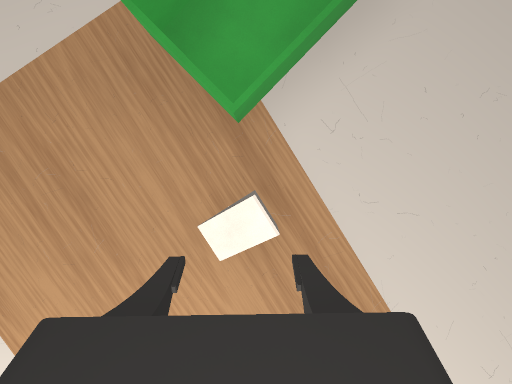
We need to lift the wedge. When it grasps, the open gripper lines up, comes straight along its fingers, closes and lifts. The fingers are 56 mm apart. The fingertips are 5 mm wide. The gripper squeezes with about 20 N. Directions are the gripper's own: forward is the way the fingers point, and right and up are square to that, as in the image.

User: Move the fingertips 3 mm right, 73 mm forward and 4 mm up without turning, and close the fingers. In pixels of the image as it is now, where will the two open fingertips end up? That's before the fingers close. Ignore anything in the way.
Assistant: [206, 191] and [285, 190]

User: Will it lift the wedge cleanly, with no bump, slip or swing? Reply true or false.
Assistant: false

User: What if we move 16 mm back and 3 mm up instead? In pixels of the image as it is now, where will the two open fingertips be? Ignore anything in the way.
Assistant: [178, 273] and [295, 271]

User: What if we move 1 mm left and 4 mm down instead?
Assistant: [184, 264] and [290, 263]
